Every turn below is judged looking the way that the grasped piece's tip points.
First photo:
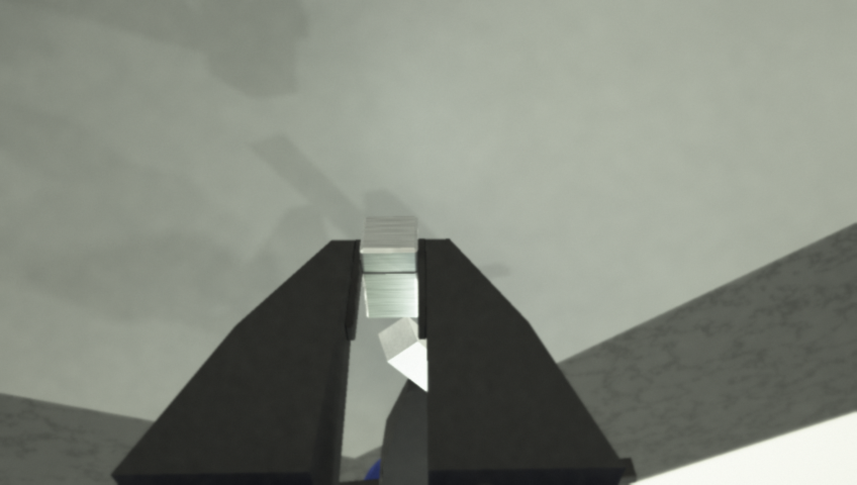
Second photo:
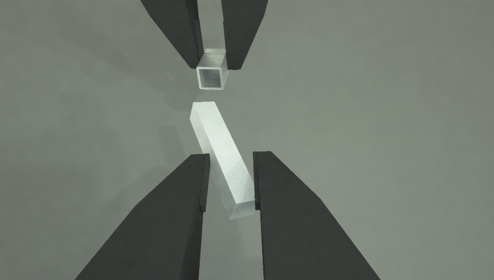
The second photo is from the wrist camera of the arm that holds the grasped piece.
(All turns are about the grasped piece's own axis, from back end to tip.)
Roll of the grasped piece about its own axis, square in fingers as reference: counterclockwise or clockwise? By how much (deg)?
18.9° clockwise
